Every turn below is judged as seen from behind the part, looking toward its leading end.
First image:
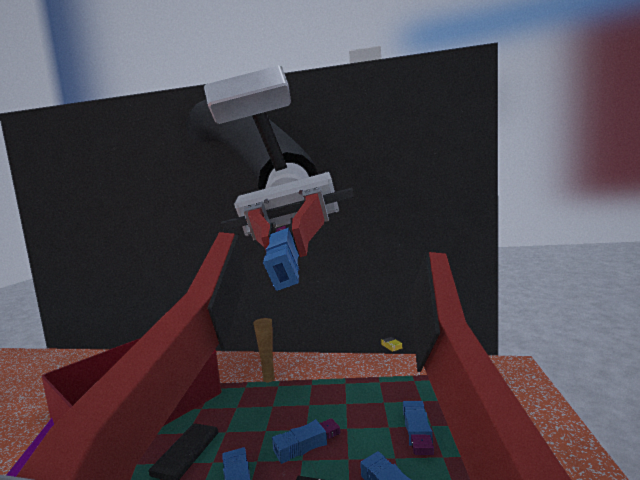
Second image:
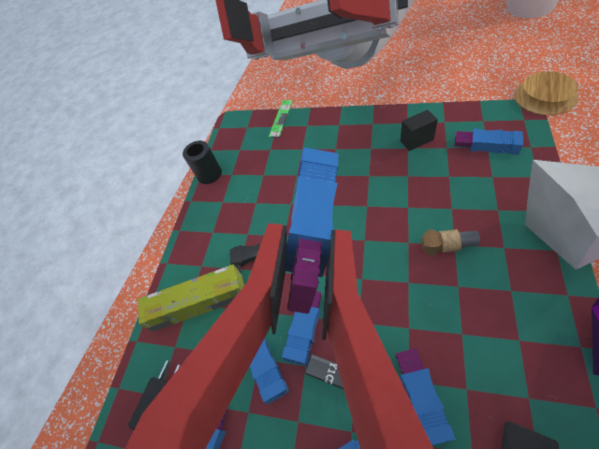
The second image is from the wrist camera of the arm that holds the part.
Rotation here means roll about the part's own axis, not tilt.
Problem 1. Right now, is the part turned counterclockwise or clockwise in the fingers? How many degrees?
clockwise, 6 deg
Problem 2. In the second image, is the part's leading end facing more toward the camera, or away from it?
away
